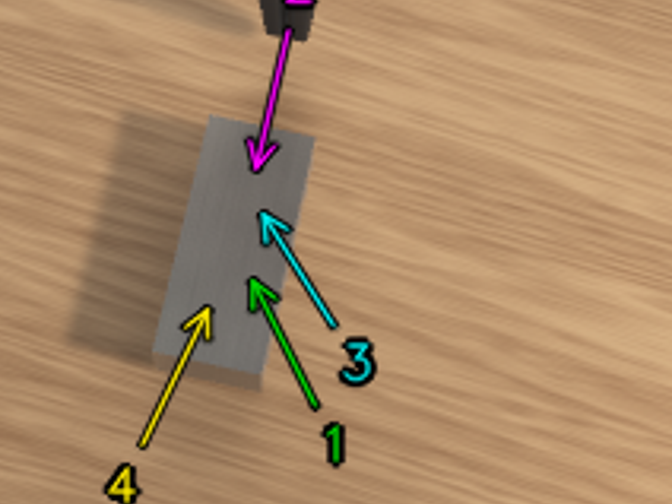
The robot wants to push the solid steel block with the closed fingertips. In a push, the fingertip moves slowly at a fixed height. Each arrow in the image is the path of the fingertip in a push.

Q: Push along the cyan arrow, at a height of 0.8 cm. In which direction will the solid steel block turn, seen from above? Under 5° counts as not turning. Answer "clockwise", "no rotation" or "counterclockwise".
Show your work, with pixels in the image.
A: The push goes from (333, 325) to (263, 214).
In the image, it goes mostly up.
The center of mass is at (235, 254).
The push's line passes right of the center of mass.
Pushing up, right of the center of mass, turns it counterclockwise.
Answer: counterclockwise
